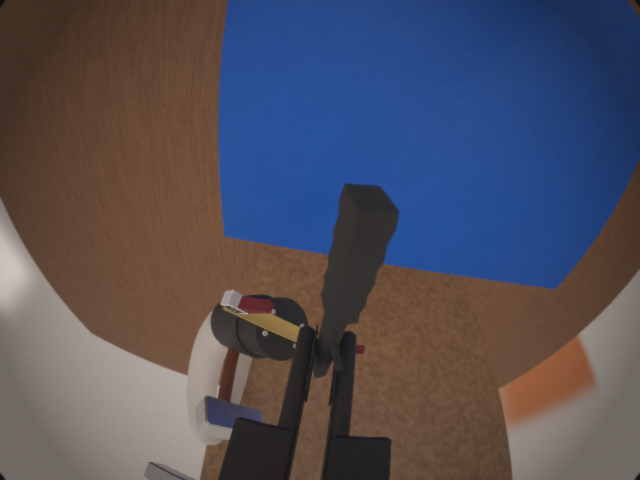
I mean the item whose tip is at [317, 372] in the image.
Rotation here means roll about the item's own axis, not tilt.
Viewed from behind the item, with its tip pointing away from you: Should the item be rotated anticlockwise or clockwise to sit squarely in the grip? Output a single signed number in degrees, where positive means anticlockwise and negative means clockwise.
-17
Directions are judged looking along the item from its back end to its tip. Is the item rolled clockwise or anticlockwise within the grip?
Anticlockwise
